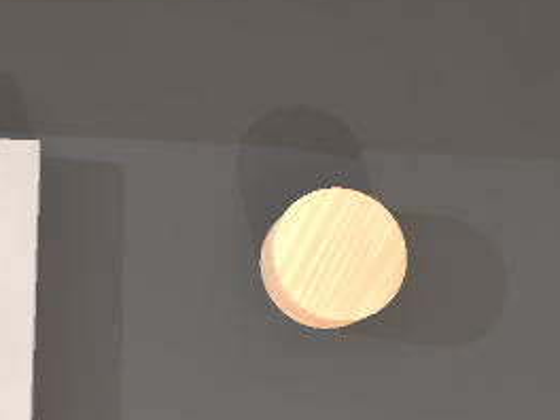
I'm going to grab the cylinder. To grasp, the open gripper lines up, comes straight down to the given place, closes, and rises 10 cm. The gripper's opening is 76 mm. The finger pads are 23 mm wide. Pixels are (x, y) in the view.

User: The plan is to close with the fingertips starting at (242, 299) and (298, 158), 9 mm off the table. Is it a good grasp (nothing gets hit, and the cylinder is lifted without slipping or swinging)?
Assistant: No.
